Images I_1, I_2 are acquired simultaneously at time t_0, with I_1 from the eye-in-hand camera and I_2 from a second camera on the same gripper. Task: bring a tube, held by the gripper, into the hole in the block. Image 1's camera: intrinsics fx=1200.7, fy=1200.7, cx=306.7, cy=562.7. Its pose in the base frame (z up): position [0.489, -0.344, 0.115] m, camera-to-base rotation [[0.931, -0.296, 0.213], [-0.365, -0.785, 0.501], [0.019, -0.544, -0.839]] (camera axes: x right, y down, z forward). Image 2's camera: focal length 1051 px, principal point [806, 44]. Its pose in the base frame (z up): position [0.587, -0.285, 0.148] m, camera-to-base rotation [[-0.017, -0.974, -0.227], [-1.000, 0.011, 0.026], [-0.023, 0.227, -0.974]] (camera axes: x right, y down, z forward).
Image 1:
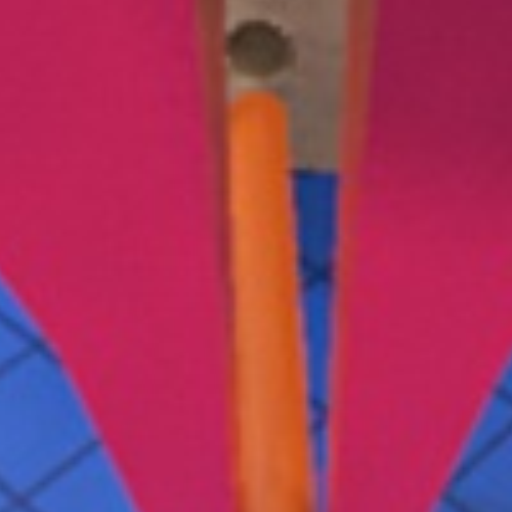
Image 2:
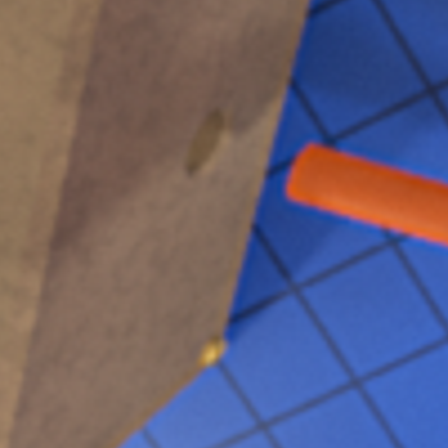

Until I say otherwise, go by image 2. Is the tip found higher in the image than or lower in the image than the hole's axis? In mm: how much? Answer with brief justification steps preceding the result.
Tip at [302, 171], hole at [210, 143]
Gap along the axis ≈ 12.9 mm
Pushed straight in, it lands at [213, 141]
Its miss has a component of 2.9 px up in the image
Scale that way ≈ 7.42 px/mm
Offset = 2.9 / 7.42 = 0.4 mm
Final answer: higher, 0.4 mm

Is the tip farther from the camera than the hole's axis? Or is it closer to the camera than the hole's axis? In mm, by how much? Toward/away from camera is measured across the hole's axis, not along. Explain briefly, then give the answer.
Image 2: tip at [302, 171], hole at [210, 143]
Image 1: tip at [256, 117], hole at [257, 54]
Let g be the gap along the axis, d the offset away from image 2's camera, and s the offset downward in image 2
s ≈ -0.4 mm
In image 2 it looks 12.2 mm out along the axis: 0.92 g + 0.39 d = 12.2
In image 1 it looks 8.0 mm out along the axis: 0.56 g + 0.75 d - 0.36 s = 8.0
Solving: g = 12.9 mm, d = 0.8 mm
Final answer: farther, 0.8 mm
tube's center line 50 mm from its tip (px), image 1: [271, 391]
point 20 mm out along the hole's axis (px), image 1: [255, 145]
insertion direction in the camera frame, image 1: [-0.01, -0.84, 0.54]
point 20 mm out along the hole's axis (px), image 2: [347, 190]
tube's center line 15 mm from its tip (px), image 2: [405, 201]
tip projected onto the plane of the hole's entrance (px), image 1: [257, 60]
